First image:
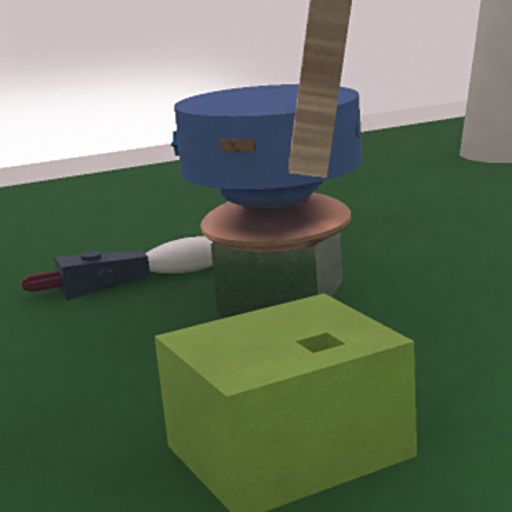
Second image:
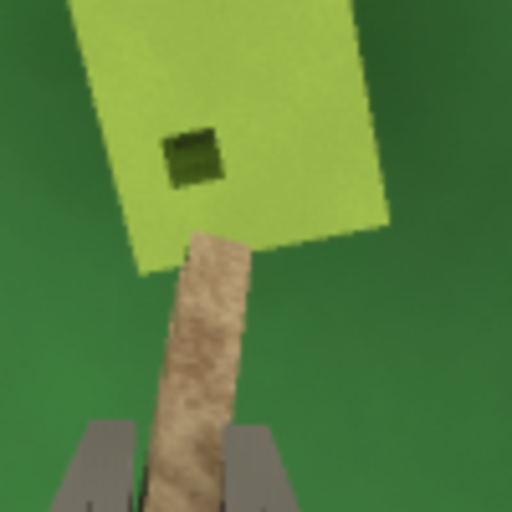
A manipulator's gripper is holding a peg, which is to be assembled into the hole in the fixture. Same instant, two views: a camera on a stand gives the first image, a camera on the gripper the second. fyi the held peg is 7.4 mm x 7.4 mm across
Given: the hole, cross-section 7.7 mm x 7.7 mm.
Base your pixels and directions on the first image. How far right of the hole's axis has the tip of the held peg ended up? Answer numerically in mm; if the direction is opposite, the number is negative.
-0.4
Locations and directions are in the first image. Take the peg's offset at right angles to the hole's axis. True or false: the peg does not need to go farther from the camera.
True
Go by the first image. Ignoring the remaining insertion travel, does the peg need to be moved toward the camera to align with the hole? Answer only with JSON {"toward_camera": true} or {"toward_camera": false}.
{"toward_camera": true}
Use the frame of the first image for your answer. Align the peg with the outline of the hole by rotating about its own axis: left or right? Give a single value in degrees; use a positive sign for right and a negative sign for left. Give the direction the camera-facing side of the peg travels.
28
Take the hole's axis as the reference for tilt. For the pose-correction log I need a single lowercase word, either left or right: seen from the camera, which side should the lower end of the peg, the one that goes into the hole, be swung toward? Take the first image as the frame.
right
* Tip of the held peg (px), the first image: (307, 171)
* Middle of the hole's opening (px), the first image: (320, 342)
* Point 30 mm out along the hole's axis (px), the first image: (311, 202)
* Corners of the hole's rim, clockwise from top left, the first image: (295, 341), (326, 332), (345, 343), (313, 353)
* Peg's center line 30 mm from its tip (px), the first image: (328, 15)
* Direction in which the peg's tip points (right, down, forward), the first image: [-0.15, 0.92, 0.36]
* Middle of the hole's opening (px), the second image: (192, 158)
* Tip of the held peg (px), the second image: (215, 261)
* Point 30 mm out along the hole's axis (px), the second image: (190, 240)
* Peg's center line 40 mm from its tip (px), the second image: (182, 475)
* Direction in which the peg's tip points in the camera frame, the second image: [0.09, -0.63, 0.77]
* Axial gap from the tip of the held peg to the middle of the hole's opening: 35.5 mm
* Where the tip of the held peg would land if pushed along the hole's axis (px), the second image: (214, 161)
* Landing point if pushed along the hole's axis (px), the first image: (317, 337)
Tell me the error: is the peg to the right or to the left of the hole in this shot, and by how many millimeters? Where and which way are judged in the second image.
To the right, 3.1 millimeters
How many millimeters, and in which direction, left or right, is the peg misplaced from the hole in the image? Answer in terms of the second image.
3.1 mm, right
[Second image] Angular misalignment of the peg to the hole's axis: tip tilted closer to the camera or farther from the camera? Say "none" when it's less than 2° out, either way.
Closer
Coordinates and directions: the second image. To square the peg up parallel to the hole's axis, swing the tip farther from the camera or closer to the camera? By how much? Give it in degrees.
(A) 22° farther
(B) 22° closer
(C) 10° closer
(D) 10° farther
D
